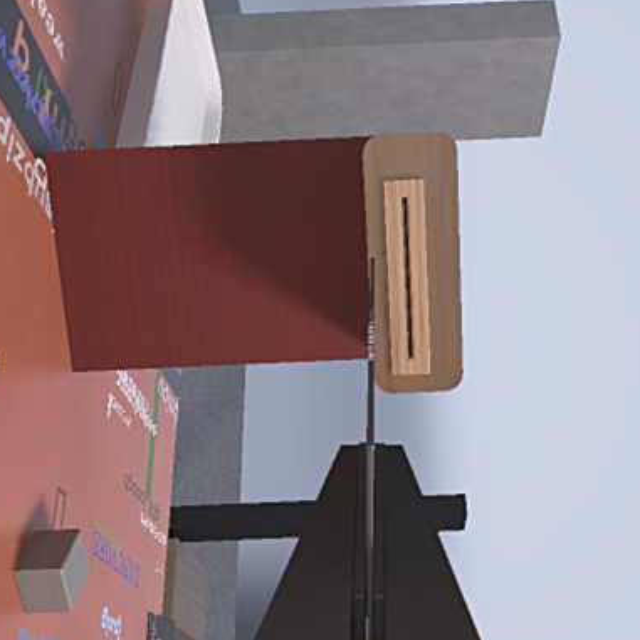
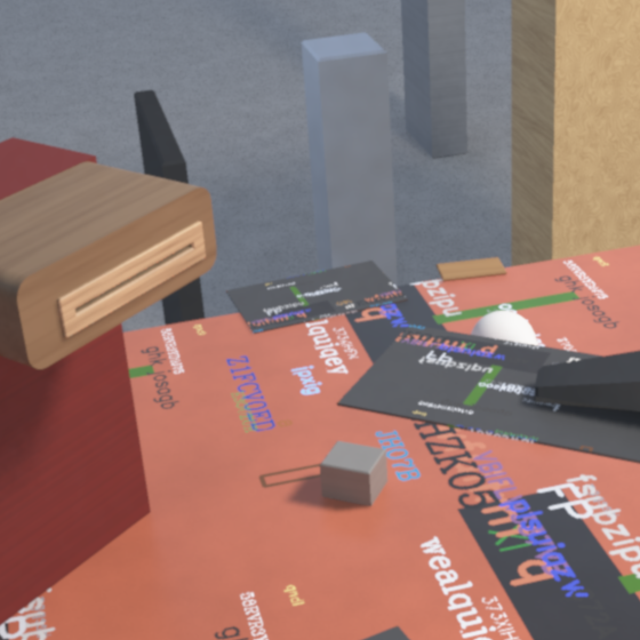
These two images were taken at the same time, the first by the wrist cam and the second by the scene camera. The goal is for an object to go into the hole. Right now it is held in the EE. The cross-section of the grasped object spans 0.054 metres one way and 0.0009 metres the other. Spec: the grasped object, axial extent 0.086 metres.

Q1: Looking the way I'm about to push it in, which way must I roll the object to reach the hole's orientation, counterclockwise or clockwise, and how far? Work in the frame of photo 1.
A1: Counterclockwise, 3°.

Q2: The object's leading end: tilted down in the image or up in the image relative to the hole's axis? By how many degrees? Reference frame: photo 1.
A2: up, 11 degrees

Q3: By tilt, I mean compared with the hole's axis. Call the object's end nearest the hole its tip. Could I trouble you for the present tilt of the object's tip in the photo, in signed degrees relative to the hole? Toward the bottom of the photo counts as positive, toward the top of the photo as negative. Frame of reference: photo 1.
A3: -11°

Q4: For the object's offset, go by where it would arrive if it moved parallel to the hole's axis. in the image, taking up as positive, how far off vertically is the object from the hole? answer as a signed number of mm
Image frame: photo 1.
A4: -8 mm

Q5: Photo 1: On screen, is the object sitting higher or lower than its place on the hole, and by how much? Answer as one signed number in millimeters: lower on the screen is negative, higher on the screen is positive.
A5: -8 mm

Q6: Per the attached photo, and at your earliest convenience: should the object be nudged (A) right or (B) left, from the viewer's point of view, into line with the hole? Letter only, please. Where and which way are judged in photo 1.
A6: A

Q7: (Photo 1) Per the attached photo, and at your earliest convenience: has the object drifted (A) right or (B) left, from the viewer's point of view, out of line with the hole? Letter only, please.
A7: B
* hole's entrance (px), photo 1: (407, 279)
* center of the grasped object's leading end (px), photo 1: (372, 364)
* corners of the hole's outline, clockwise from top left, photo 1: (401, 199), (406, 199), (412, 355), (407, 356)
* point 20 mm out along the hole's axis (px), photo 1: (408, 288)
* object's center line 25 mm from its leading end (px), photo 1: (372, 412)
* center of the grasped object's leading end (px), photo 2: (375, 362)
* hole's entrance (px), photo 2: (137, 277)
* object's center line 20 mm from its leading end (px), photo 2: (438, 374)
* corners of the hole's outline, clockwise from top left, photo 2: (78, 308), (191, 244), (191, 248), (78, 313)
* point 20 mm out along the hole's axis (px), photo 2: (184, 290)
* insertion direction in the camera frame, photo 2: [-0.82, -0.22, 0.53]
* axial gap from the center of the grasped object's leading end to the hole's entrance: 87 mm
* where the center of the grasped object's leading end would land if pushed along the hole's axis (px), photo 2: (156, 299)
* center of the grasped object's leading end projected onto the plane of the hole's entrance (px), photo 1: (375, 301)

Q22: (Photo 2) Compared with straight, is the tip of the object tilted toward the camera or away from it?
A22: The tip is tilted 9° toward the camera.

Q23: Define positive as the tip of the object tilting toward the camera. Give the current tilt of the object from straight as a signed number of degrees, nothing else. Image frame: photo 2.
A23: 9
